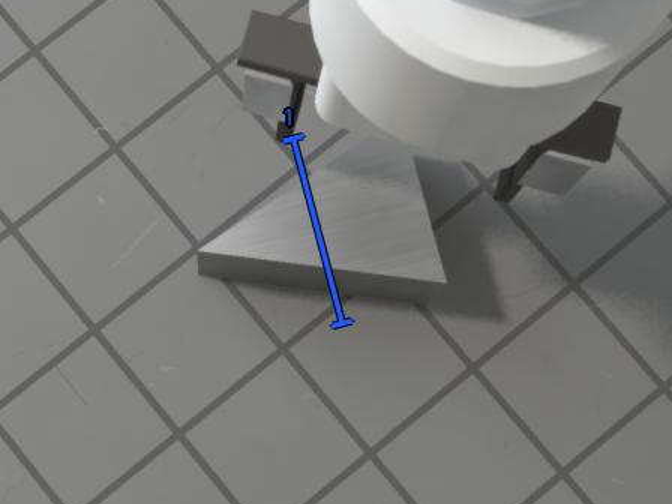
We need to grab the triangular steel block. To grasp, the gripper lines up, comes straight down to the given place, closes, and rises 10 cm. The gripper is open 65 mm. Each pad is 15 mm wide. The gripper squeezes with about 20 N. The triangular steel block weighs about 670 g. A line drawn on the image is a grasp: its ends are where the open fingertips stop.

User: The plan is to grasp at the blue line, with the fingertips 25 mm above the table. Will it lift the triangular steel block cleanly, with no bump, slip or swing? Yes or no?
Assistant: Yes
